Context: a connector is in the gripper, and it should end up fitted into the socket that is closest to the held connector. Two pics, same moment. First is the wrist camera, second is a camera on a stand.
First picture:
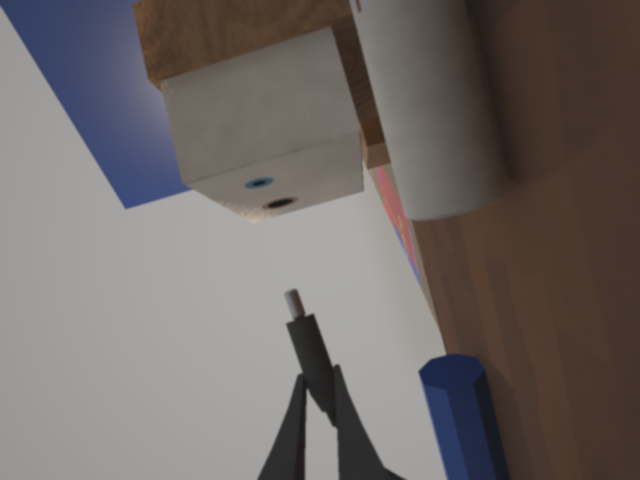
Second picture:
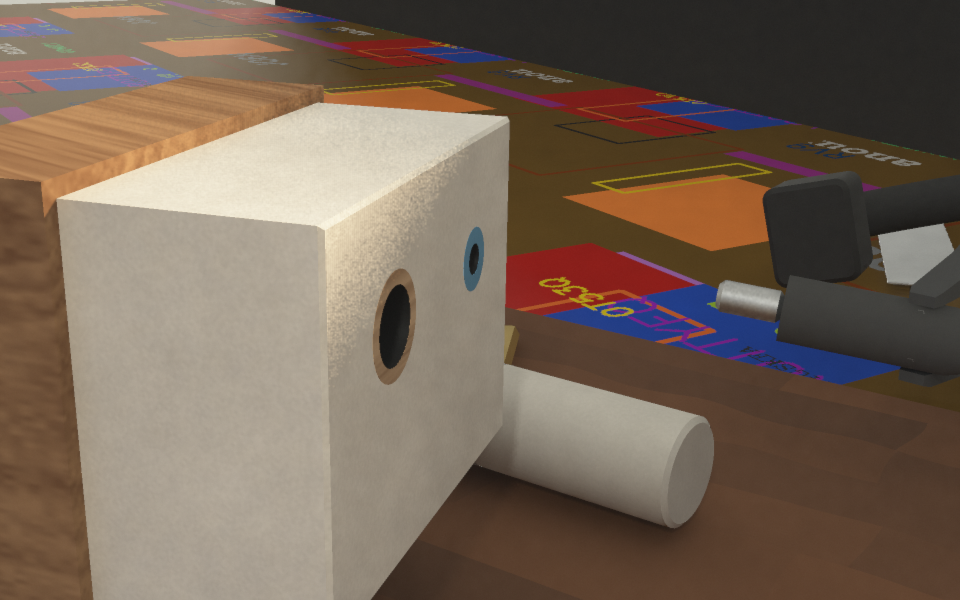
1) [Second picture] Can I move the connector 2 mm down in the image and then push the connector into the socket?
No. That move goes the wrong way. Tilt the connector's rear end 5 degrees up in the image, pivoting on its tip. Move the connector 2 mm up in the image. Then slide it straight in.
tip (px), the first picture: [290, 290]
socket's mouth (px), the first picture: [259, 183]
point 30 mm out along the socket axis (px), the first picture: [277, 256]
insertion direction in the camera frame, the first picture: [-0.25, -0.96, 0.14]
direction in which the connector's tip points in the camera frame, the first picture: [-0.34, -0.93, 0.16]
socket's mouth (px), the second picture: [473, 259]
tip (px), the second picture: [717, 294]
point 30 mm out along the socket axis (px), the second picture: [639, 277]
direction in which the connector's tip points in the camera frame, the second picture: [-0.95, -0.20, 0.25]
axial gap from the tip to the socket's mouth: 44 mm
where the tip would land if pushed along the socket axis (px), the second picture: [473, 267]
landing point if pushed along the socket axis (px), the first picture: [263, 182]
